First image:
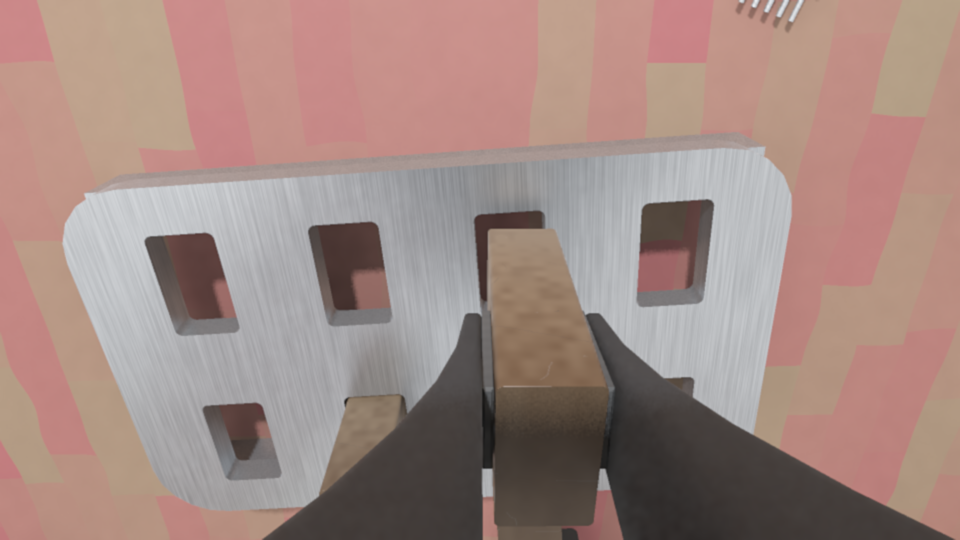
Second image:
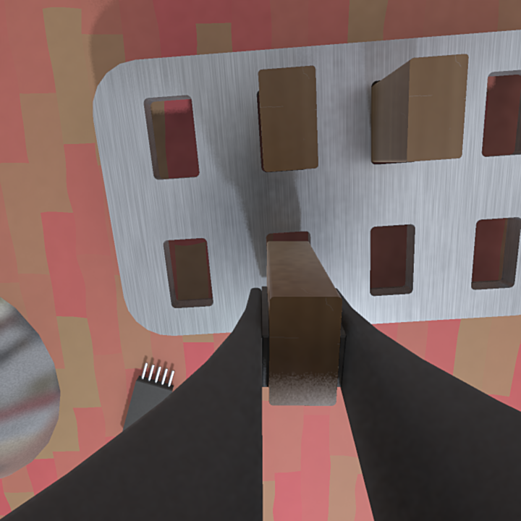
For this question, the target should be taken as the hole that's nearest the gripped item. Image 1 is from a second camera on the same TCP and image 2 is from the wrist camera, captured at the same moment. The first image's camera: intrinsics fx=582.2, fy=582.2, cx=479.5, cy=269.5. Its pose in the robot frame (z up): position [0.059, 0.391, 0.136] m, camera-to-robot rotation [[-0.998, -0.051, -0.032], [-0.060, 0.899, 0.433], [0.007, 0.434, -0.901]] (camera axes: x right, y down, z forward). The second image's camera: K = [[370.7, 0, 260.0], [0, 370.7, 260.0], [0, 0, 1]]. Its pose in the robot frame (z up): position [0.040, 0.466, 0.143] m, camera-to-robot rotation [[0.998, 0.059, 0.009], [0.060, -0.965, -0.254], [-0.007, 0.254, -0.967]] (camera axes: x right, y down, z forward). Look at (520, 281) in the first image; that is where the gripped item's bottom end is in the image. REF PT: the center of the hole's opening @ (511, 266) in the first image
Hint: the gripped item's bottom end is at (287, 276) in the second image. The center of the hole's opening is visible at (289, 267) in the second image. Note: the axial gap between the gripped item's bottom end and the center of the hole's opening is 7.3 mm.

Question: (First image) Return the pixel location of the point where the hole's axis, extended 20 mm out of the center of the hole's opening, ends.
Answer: (518, 321)

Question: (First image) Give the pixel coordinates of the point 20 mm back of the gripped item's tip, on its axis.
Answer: (530, 344)

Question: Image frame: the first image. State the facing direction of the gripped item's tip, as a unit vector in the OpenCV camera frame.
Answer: [-0.01, -0.43, 0.90]

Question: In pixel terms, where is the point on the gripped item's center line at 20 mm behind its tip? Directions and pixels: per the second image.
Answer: (293, 302)

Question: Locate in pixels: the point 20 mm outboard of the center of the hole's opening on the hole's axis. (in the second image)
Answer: (295, 290)

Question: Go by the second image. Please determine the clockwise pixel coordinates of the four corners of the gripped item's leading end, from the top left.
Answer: (266, 241), (309, 241), (307, 309), (266, 309)

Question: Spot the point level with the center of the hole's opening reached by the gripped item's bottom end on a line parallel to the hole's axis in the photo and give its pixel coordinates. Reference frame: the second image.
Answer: (285, 269)

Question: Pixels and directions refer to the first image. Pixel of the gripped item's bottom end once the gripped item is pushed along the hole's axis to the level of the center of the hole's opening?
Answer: (517, 263)

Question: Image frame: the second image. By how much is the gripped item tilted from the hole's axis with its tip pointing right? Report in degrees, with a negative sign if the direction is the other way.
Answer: 0

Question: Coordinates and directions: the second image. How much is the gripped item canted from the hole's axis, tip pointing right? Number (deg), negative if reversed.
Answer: 0

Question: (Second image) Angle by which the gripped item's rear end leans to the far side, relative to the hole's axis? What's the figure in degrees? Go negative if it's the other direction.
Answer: 0

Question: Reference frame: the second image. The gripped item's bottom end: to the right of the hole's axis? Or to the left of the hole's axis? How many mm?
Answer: 1.2 mm left

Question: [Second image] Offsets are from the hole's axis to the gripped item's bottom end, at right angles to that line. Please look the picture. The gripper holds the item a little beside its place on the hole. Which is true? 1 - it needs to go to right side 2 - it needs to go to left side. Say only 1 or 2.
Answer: 1

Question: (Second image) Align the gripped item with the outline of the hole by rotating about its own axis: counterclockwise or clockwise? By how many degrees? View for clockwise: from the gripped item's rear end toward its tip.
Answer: 4° counterclockwise

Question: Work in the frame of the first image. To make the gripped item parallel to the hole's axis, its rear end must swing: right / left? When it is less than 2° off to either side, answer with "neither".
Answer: neither

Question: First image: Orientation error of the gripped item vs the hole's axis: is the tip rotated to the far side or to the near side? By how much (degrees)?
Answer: 0°
